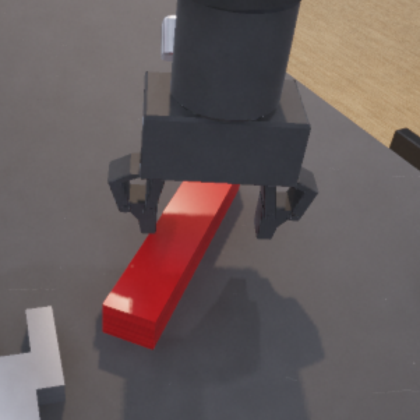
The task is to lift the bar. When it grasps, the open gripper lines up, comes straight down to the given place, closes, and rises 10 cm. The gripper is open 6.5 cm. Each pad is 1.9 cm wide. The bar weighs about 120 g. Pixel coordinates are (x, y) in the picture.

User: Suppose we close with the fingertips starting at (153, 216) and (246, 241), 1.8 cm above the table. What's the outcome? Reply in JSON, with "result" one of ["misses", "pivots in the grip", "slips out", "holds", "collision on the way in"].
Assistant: {"result": "holds"}
